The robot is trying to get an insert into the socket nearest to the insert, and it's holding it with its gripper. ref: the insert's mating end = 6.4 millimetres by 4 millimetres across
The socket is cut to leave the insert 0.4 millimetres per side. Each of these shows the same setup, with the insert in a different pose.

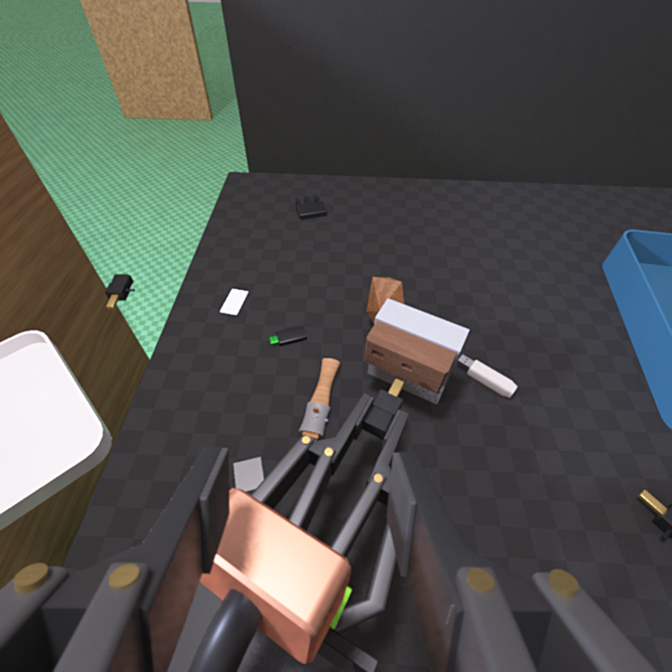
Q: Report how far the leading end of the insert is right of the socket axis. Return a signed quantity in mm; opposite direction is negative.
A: 0
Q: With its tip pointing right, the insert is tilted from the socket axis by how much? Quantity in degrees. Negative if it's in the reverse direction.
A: 0
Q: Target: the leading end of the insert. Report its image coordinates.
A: (399, 381)

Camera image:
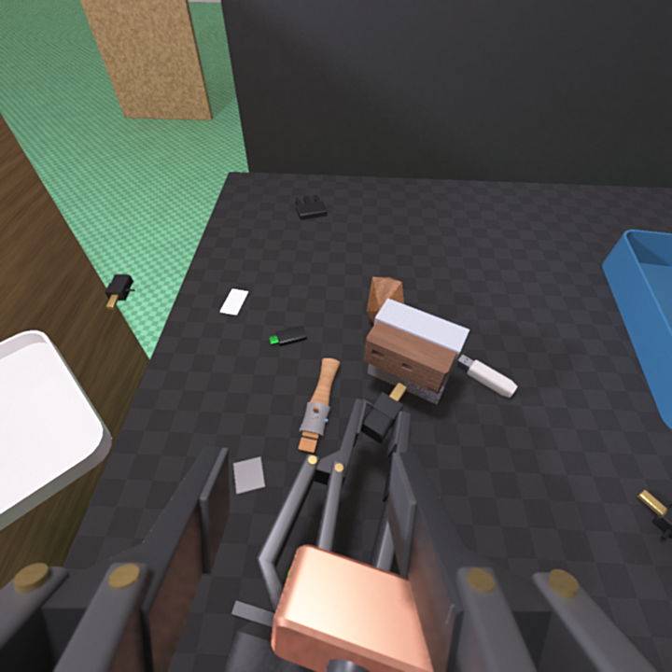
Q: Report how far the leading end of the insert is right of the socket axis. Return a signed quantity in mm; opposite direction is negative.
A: 3
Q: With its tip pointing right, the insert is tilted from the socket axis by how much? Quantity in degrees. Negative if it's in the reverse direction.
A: 6
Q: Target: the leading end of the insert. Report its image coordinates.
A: (402, 386)

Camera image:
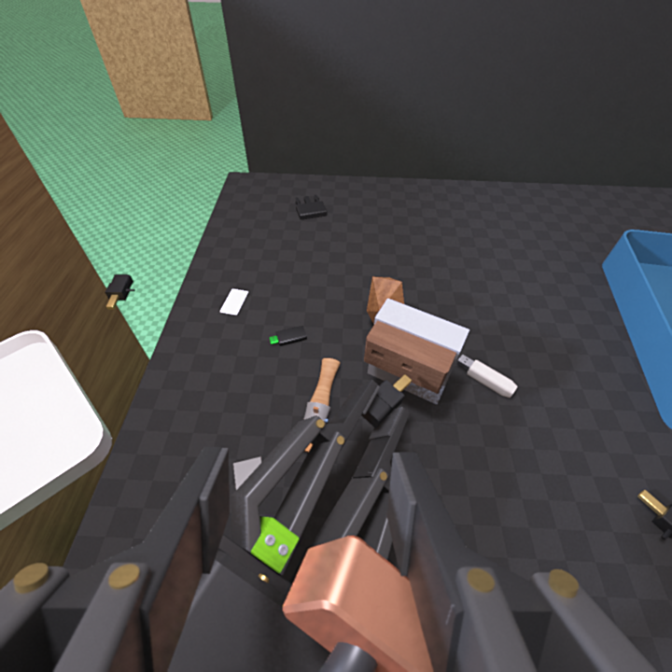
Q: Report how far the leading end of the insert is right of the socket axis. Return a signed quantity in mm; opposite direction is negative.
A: 4
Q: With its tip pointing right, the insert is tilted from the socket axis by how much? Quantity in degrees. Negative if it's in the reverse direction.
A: 16
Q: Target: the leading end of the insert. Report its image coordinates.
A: (407, 378)

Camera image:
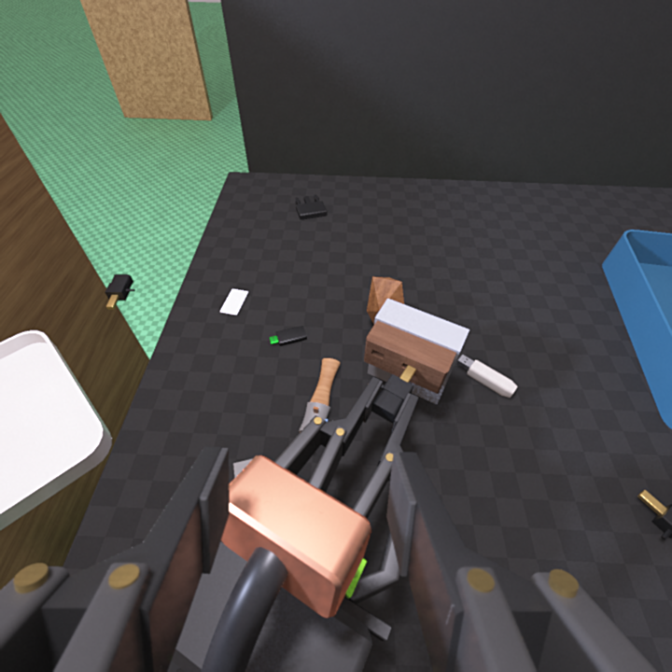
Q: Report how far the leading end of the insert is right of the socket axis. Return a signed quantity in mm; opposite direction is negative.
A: 3
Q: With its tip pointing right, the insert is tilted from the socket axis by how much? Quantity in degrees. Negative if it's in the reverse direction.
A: 5
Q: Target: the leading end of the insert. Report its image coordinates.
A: (411, 368)

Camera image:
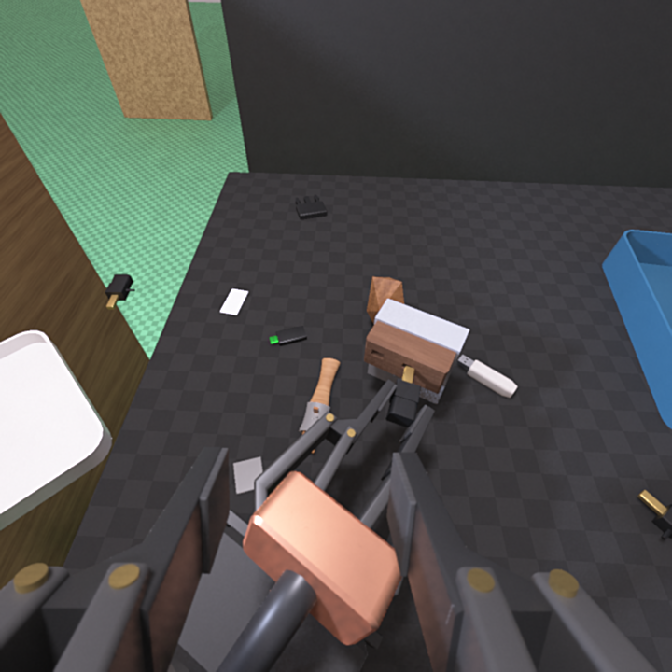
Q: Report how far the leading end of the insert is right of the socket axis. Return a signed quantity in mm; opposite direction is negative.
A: 2
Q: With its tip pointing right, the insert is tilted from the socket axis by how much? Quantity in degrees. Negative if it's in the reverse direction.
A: -14
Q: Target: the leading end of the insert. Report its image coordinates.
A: (409, 368)

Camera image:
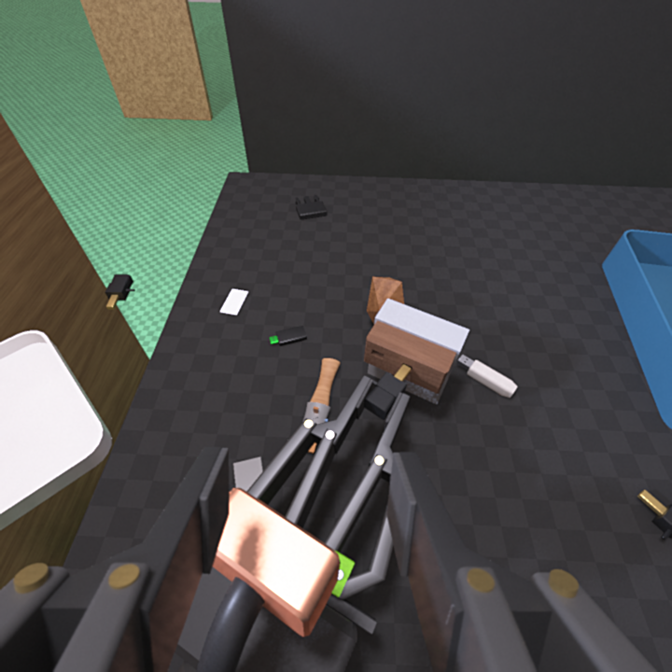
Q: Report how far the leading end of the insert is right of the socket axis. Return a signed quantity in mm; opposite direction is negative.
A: 0
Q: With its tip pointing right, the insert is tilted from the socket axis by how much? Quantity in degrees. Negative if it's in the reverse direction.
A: 9
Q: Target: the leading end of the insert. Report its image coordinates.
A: (406, 367)

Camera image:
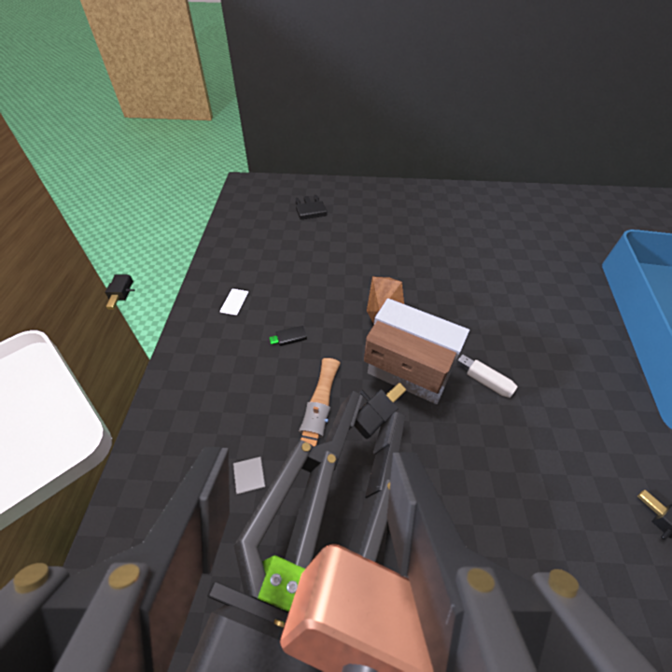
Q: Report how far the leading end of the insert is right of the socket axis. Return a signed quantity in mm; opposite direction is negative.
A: 3
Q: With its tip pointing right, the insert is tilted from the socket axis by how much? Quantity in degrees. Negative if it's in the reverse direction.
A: 17
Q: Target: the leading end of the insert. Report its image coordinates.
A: (401, 387)

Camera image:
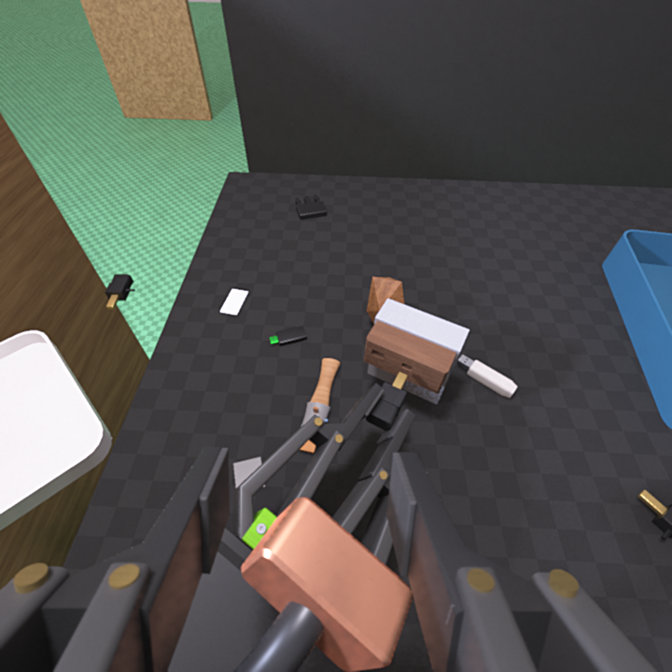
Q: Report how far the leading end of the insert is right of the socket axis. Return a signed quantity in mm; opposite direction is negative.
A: 0
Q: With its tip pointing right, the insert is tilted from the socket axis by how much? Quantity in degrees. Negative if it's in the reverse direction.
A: 0
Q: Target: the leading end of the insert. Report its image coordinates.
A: (403, 375)
